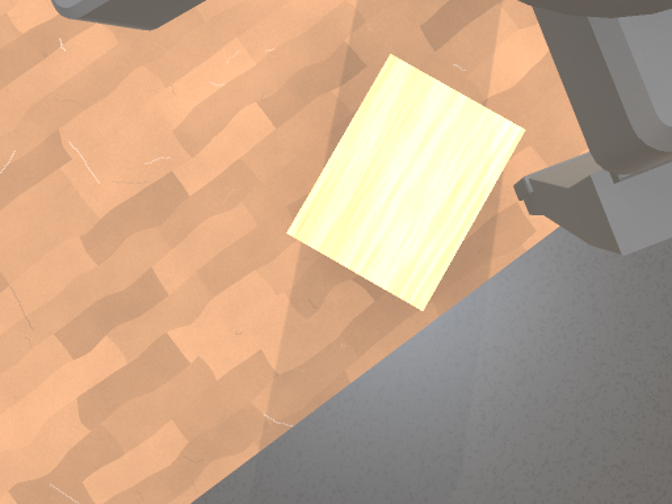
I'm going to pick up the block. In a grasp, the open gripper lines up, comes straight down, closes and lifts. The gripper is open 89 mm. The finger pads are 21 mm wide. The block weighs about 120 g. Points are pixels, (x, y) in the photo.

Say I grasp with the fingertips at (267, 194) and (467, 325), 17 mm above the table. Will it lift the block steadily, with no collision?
Yes.
